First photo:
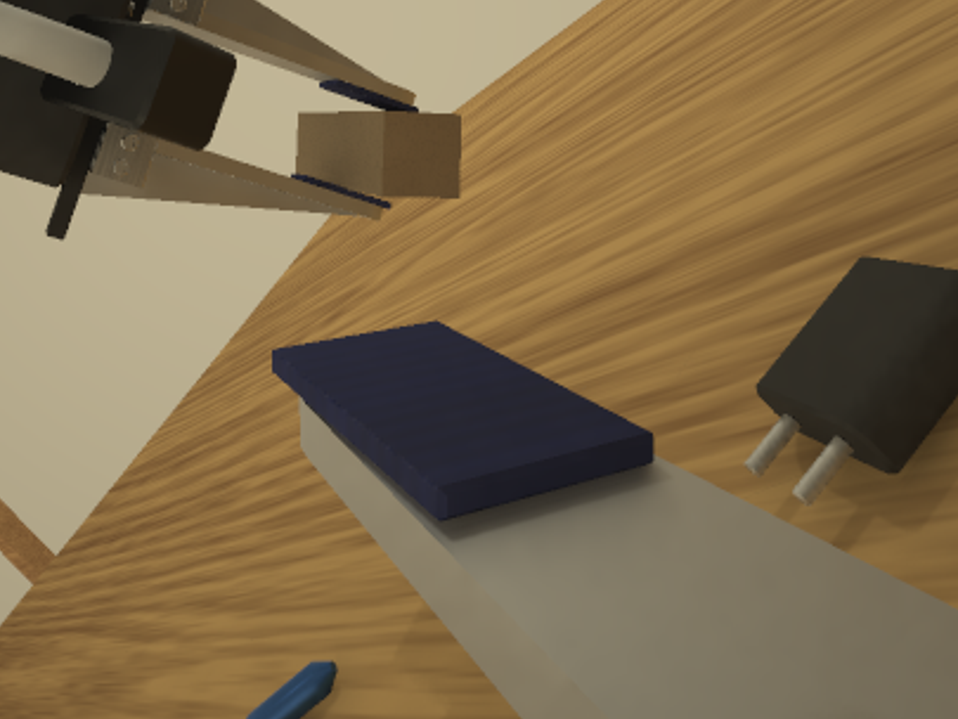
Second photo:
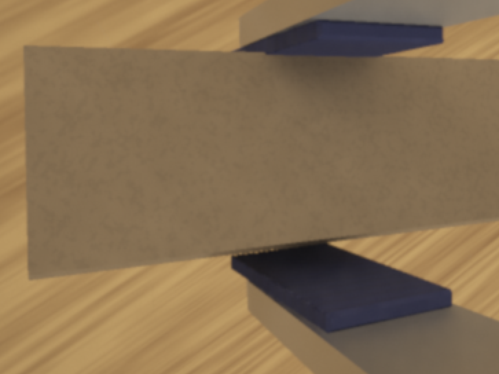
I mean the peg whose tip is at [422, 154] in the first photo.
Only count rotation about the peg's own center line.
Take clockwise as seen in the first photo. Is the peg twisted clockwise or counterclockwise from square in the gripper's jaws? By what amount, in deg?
16 degrees counterclockwise
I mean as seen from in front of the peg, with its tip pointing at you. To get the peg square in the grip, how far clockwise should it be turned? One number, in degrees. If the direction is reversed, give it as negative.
16
